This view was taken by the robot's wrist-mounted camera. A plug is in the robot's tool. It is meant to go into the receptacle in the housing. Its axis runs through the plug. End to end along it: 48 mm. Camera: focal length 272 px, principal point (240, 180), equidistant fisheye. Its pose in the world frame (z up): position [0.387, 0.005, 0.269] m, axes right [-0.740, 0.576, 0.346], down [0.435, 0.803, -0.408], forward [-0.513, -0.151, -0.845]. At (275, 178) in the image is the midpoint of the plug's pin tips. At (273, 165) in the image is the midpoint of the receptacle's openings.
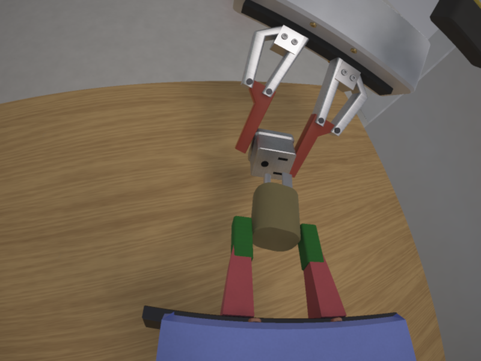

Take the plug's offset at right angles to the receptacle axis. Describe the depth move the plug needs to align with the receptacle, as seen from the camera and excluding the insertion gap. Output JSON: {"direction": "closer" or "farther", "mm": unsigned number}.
{"direction": "closer", "mm": 2.1}
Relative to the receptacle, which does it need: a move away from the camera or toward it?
toward
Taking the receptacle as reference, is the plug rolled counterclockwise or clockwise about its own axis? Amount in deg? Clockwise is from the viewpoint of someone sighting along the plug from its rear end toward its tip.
Clockwise, 7°
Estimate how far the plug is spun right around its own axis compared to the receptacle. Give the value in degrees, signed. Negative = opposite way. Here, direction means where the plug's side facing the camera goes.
+7
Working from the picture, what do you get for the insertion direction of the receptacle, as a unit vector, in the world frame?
[-0.67, -0.64, -0.37]
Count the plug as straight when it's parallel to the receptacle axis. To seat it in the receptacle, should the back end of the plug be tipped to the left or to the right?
right
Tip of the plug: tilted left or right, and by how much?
Right by 6°
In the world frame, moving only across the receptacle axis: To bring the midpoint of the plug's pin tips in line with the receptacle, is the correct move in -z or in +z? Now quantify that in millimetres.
+z, 1.4 mm
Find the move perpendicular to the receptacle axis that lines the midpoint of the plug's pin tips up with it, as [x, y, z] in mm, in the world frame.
[0.6, -1.5, 1.4]
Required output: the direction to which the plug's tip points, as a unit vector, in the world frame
[-0.74, -0.61, -0.29]
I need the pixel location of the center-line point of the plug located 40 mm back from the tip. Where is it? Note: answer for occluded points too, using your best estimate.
(275, 227)
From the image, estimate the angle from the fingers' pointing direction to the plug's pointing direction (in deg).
6°
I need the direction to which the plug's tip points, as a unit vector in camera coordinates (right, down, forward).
[0.10, -0.69, 0.71]
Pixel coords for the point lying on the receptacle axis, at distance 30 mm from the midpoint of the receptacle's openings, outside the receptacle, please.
(277, 196)
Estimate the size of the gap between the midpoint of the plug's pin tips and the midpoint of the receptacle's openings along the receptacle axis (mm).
11.0 mm
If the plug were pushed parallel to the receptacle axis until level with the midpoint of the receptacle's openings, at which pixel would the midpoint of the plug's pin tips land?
(274, 167)
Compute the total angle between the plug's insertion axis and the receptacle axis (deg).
6°
